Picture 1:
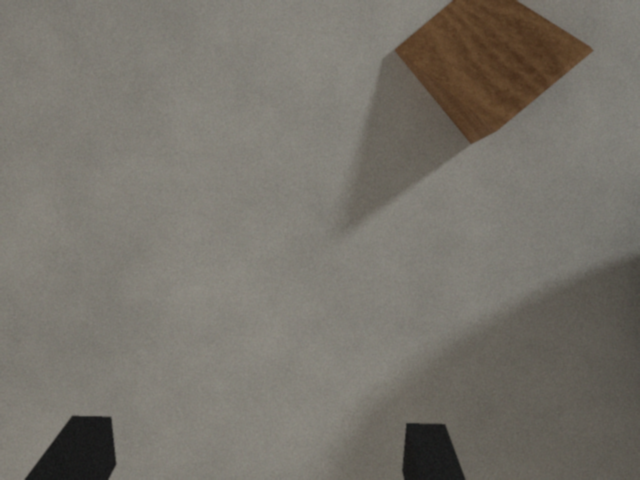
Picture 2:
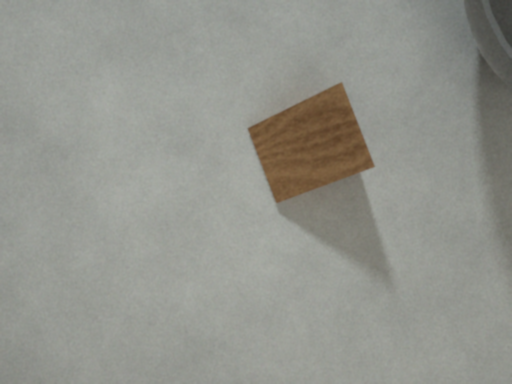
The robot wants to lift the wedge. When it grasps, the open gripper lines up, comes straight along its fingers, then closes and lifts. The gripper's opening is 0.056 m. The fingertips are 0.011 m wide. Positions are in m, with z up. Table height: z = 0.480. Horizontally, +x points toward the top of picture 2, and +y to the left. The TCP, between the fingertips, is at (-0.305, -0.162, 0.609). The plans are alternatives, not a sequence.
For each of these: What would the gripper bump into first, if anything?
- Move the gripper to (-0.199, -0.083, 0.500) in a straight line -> The wedge
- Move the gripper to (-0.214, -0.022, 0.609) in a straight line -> Nothing
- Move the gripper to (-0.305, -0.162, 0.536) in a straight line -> Nothing
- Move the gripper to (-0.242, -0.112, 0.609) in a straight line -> Nothing
